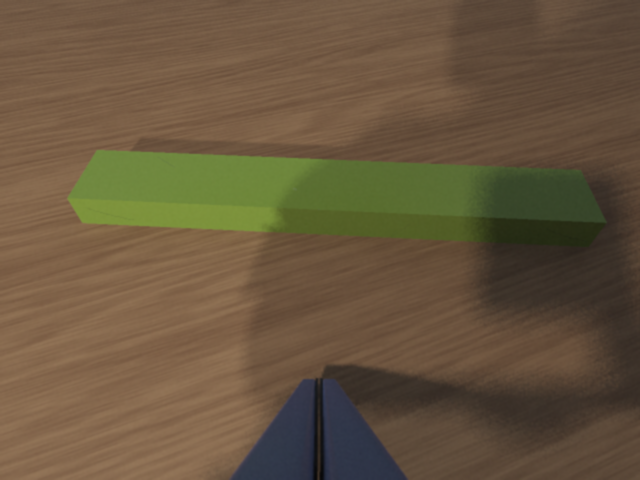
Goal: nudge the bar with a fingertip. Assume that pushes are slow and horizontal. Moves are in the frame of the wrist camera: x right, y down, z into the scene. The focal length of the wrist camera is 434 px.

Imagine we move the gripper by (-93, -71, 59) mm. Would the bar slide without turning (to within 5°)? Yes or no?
No

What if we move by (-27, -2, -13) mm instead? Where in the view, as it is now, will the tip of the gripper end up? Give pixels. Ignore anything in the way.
(195, 403)
